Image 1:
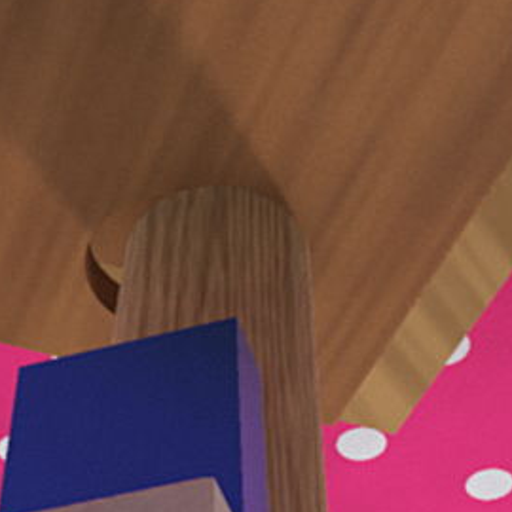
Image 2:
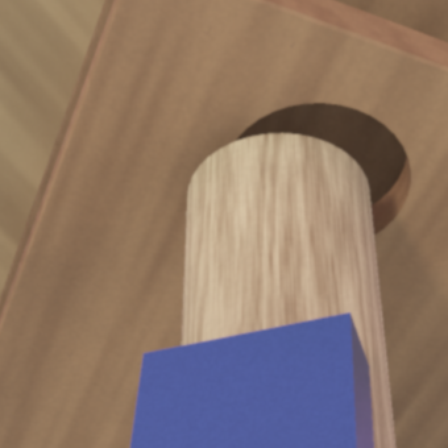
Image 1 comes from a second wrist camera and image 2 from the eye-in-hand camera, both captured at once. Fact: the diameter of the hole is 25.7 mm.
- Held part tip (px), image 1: (217, 265)
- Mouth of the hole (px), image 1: (179, 267)
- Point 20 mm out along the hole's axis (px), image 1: (177, 375)
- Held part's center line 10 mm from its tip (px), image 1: (215, 310)
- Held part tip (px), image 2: (278, 199)
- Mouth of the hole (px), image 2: (317, 180)
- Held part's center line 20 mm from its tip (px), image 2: (282, 315)
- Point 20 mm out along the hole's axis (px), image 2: (318, 280)
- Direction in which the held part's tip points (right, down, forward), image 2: [-0.03, -0.74, 0.67]
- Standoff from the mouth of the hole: 0.19 cm
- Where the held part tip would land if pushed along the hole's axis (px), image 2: (278, 190)
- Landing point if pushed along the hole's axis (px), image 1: (217, 256)

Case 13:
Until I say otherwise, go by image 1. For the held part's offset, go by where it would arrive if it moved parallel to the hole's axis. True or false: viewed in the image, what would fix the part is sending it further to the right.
False

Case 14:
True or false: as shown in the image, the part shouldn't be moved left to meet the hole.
False

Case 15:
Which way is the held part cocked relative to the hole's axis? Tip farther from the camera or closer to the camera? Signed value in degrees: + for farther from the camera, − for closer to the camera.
7.8

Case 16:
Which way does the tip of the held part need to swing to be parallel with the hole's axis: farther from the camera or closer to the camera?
Closer

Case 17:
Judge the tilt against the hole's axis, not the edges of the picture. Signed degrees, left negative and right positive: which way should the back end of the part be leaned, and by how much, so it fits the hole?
+2.3°

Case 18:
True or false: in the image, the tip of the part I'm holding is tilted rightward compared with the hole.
True

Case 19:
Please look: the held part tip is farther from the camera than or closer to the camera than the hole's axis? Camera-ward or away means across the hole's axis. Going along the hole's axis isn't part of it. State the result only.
Closer

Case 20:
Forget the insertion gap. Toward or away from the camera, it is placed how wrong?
Too much toward the camera

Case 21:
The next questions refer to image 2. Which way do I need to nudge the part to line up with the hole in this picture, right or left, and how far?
Right, 5.2 mm

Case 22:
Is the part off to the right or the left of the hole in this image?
The left
